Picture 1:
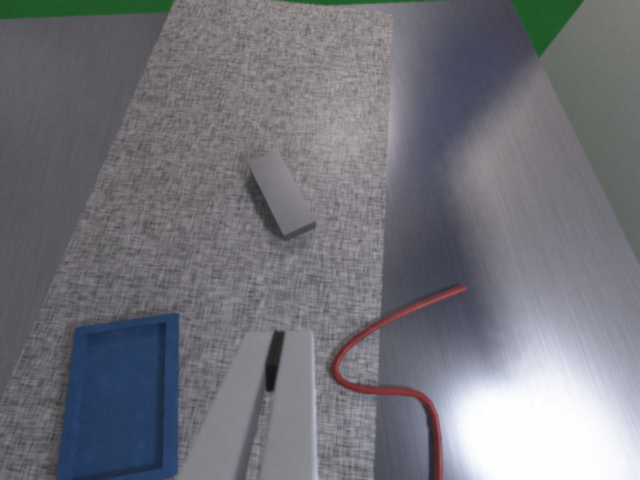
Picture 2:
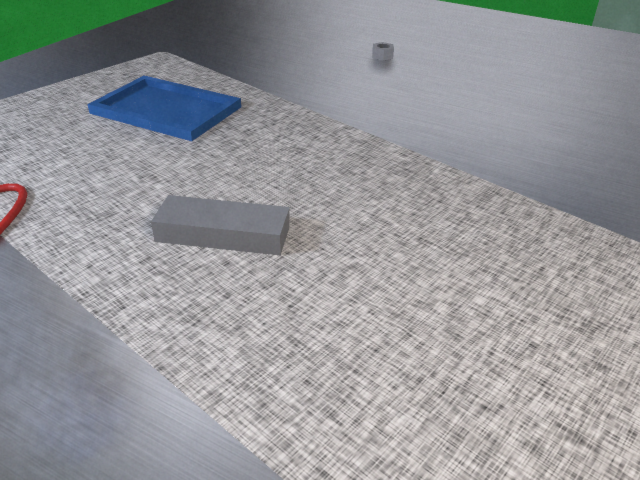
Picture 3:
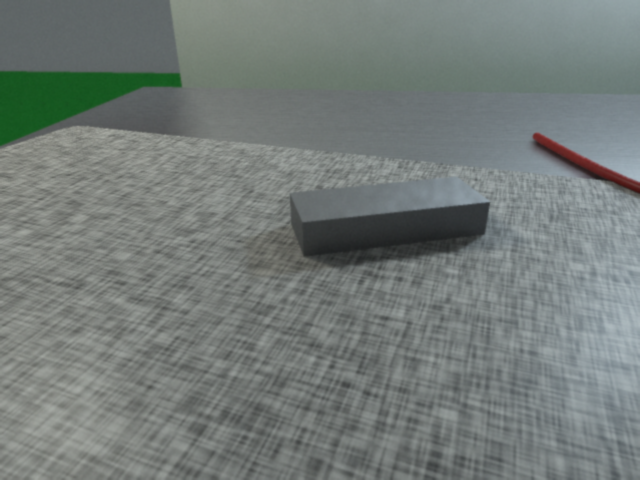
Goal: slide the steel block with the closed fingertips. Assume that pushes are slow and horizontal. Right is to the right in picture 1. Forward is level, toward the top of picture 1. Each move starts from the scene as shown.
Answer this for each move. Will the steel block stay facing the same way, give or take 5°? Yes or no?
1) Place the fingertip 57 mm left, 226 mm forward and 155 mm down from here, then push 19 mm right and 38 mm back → Yes
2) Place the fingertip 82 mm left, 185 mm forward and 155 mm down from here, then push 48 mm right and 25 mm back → No
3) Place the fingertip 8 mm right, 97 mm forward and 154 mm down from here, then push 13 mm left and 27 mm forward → Yes
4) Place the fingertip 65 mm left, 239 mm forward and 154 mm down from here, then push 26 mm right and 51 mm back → Yes
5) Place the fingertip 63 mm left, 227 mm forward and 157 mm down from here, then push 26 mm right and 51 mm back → Yes
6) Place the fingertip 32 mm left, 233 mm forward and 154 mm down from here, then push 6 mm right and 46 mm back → Yes
